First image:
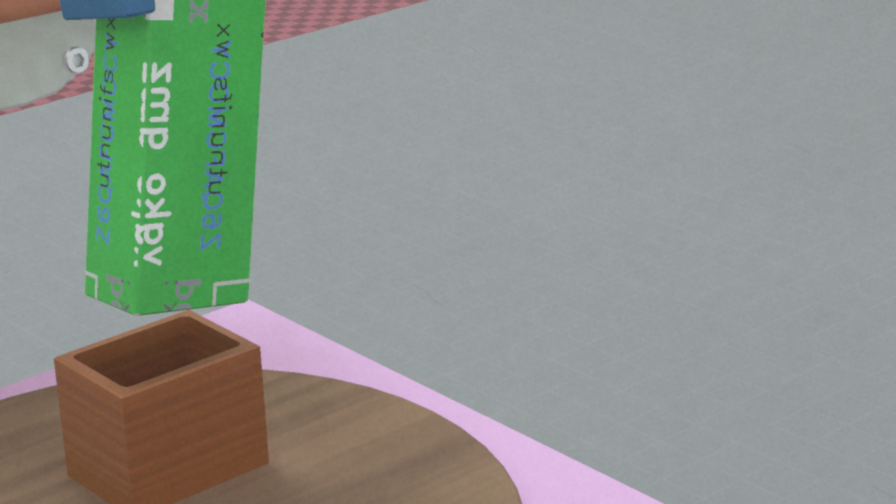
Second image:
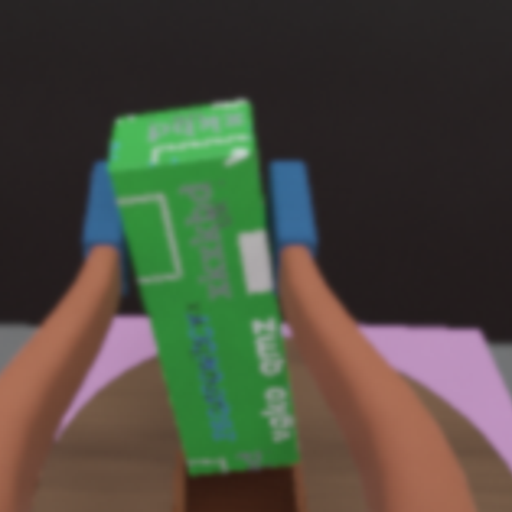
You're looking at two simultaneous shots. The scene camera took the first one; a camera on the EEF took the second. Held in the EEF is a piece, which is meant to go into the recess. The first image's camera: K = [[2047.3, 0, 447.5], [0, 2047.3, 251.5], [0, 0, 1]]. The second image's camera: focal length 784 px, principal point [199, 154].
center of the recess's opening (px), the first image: [157, 350]
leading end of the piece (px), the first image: [166, 298]
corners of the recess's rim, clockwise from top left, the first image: [70, 356], [186, 314], [243, 344], [125, 388]
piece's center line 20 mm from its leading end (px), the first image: [173, 170]
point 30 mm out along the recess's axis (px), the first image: [139, 170]
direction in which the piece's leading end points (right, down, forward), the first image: [-0.08, 0.97, 0.21]
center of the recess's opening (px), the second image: [240, 491]
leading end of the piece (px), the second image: [242, 437]
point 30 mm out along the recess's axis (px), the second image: [251, 377]
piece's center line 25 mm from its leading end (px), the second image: [224, 346]
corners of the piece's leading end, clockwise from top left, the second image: [190, 412], [292, 401], [300, 464], [189, 475]
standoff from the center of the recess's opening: 10 mm
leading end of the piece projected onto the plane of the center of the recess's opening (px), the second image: [239, 473]
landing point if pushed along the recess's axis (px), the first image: [172, 358]
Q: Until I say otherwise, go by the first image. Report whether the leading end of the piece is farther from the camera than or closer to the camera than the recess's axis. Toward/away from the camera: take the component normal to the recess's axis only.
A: closer
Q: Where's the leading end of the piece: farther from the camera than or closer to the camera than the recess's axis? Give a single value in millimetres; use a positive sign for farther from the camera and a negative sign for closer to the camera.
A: -4
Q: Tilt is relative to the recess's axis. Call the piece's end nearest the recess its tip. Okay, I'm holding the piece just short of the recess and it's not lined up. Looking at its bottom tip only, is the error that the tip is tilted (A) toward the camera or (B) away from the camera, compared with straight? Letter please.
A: A
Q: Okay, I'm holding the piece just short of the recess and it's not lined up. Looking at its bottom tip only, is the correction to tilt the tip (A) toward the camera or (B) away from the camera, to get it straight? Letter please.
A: B
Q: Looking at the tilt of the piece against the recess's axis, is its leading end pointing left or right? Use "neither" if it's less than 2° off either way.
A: left
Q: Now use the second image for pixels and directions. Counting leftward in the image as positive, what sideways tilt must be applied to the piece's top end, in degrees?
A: -11°
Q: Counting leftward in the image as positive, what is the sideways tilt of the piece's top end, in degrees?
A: 11°
